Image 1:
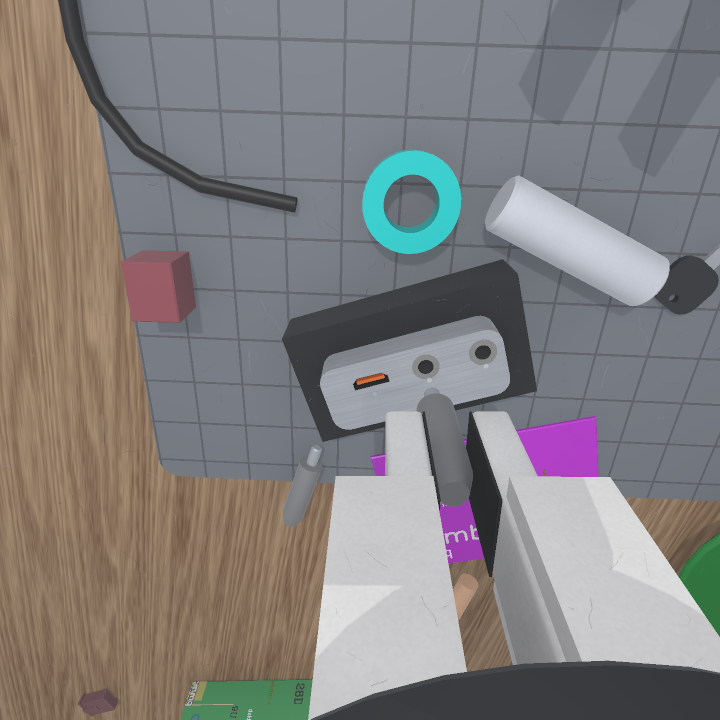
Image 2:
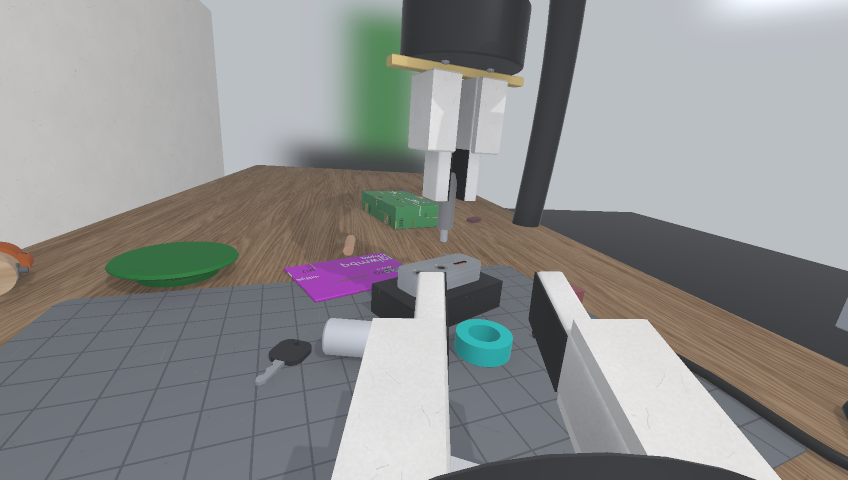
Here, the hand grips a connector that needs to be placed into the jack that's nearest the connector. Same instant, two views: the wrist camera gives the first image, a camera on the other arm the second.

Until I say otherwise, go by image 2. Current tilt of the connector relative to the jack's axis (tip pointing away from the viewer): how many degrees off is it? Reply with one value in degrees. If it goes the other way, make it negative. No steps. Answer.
0
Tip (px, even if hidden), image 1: (431, 393)
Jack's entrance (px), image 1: (425, 366)
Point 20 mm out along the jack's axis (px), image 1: (431, 391)
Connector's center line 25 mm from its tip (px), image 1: (440, 433)
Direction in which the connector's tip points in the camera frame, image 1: [0.03, -0.44, 0.90]
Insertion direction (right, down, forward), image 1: [0.03, -0.44, 0.90]
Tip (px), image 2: (443, 241)
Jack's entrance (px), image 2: (441, 267)
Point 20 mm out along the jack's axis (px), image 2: (443, 243)
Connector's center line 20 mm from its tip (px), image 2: (445, 216)
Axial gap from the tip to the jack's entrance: 2.1 cm
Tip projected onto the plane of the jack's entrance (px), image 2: (441, 267)
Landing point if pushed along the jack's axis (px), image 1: (425, 366)
